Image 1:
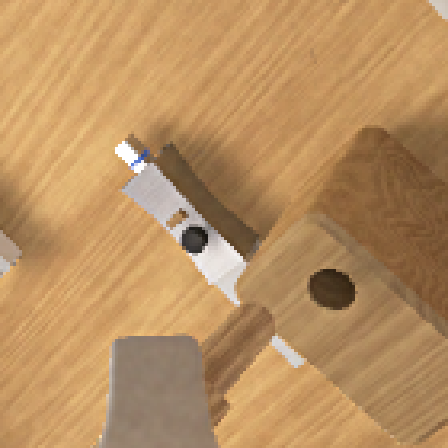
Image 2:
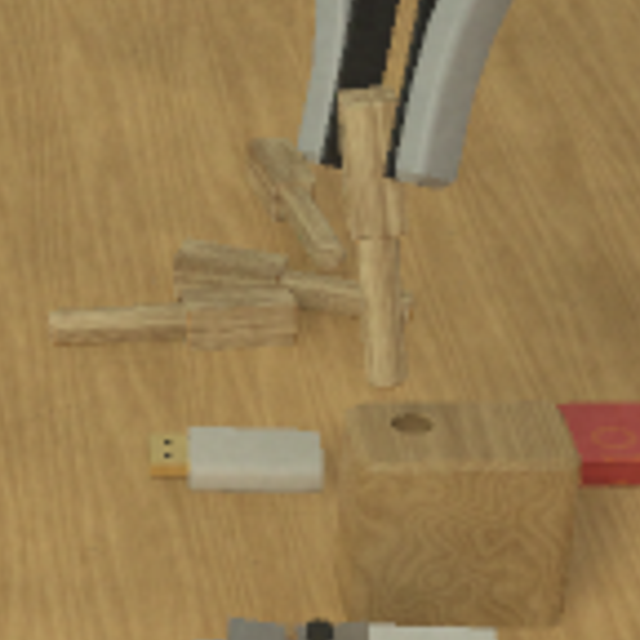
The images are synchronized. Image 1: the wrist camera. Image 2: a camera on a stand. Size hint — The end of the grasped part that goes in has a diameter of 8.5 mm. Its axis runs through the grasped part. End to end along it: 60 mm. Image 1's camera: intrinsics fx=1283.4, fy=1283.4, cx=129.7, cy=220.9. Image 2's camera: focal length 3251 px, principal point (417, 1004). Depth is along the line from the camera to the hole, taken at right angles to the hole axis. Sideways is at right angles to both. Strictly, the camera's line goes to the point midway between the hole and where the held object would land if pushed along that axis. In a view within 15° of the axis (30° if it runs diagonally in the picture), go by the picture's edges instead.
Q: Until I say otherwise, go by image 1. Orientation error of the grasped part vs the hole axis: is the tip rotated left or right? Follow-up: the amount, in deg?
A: right, 4 degrees
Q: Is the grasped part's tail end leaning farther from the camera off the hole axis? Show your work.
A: If it were straight, the grasped part would be seen about 38° from end-on
It's seen about 30° from end-on
Its tail end leans 38 - 30 = 8° closer to the camera, so its tip points farther from the camera
=> no
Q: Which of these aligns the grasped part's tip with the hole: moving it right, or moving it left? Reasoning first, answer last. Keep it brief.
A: Tip at (255, 321), hole at (332, 290)
Gap along the axis ≈ 13.1 mm
Pushed straight in, it lands at (278, 285)
Its miss has a component of 48.7 px left
Scale that way ≈ 5.45 px/mm
Offset = 48.7 / 5.45 = 8.9 mm
=> right
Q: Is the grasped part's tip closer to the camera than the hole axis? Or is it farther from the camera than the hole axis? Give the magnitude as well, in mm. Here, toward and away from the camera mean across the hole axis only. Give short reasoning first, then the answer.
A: Image 1: tip at (255, 321), hole at (332, 290)
Image 2: tip at (386, 384), hole at (412, 422)
Let g be the gap along the axis, d the offset away from image 1's camera, and s the offset to the right in image 1
s ≈ -8.9 mm
In image 1 it looks 11.5 mm out along the axis: 0.58 g + 0.82 d + 0.03 s = 11.5
In image 2 it looks 7.4 mm out along the axis: 0.88 g - 0.44 d + 0.21 s = 7.4
Solving: g = 13.1 mm, d = 5.1 mm
=> farther, 5.1 mm
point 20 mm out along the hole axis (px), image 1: (299, 349)
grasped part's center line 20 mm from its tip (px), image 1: (215, 366)
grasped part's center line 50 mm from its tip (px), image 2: (371, 144)
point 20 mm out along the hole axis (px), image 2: (419, 336)
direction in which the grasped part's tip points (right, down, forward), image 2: [0.06, 0.84, 0.54]
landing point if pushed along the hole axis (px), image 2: (382, 440)
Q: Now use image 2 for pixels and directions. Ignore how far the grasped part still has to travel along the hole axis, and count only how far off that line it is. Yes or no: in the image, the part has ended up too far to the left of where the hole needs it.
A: Yes
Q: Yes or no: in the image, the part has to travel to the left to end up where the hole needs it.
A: No
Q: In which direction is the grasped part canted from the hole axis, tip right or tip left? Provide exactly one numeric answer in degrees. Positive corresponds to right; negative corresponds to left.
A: 8
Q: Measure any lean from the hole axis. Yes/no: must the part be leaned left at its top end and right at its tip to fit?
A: no
